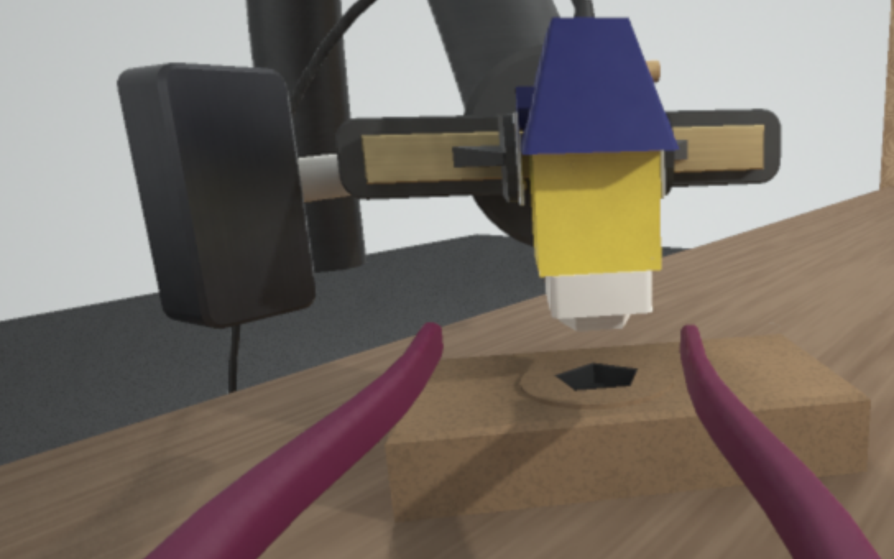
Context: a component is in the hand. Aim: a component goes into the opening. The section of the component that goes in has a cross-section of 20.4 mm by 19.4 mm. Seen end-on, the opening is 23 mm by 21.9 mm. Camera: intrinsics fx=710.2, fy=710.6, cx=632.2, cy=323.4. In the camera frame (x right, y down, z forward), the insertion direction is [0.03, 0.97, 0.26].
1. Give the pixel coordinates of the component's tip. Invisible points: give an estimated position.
(596, 322)
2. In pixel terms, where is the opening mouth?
(598, 376)
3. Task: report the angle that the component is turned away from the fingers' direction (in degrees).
90°
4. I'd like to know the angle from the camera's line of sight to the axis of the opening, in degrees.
71°
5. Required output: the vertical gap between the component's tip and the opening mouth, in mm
16 mm
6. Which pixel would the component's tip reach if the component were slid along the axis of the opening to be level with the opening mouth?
(598, 376)
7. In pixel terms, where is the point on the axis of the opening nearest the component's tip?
(596, 322)
